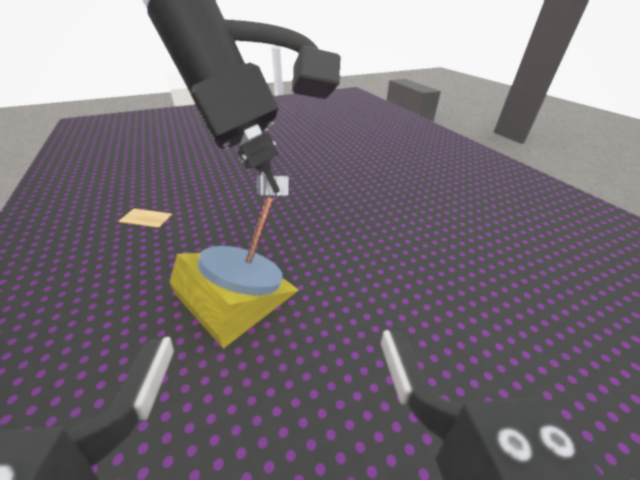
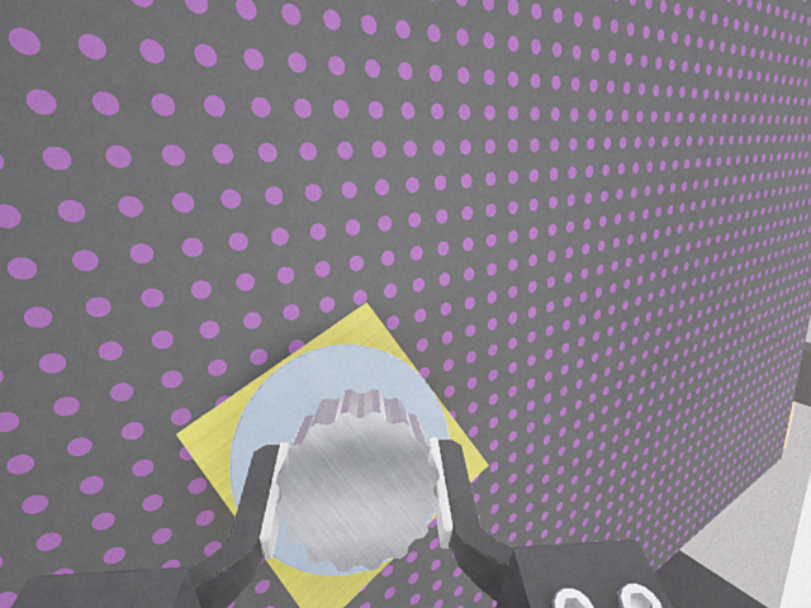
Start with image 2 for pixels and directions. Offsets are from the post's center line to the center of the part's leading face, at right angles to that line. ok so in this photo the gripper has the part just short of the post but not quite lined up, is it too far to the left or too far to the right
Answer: too far to the right
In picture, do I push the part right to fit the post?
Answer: No
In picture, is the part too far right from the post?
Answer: Yes
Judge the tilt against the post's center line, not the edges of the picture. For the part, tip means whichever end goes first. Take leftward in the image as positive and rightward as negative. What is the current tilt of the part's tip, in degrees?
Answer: -8°
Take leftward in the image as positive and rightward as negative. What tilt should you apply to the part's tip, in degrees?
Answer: 8°
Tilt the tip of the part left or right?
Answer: Left
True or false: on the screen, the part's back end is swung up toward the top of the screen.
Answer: False
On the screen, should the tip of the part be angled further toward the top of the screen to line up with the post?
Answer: No
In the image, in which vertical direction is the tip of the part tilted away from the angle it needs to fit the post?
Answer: Up
